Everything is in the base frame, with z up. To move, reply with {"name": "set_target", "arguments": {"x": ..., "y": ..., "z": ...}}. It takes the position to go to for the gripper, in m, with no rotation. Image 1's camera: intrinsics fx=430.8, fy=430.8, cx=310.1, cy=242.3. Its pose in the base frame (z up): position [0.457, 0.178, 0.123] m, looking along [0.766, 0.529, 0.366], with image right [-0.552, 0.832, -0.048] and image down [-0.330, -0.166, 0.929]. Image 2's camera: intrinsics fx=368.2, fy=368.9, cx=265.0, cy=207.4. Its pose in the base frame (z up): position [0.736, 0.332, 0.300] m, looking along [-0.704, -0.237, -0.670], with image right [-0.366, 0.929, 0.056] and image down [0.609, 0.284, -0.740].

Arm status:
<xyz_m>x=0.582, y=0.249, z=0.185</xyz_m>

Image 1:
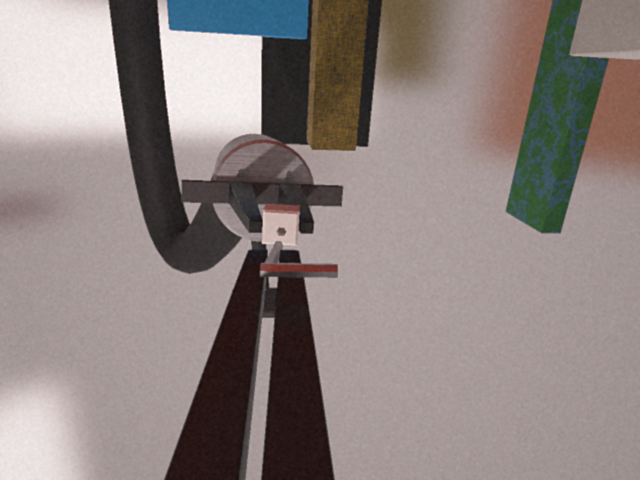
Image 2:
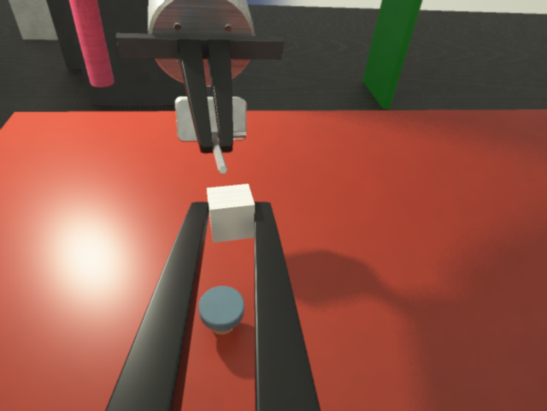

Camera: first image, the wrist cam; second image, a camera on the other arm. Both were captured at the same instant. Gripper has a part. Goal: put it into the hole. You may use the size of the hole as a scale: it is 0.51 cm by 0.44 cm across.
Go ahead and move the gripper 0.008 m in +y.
{"name": "set_target", "arguments": {"x": 0.582, "y": 0.257, "z": 0.185}}

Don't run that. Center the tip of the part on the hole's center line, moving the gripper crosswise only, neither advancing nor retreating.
{"name": "set_target", "arguments": {"x": 0.582, "y": 0.249, "z": 0.185}}
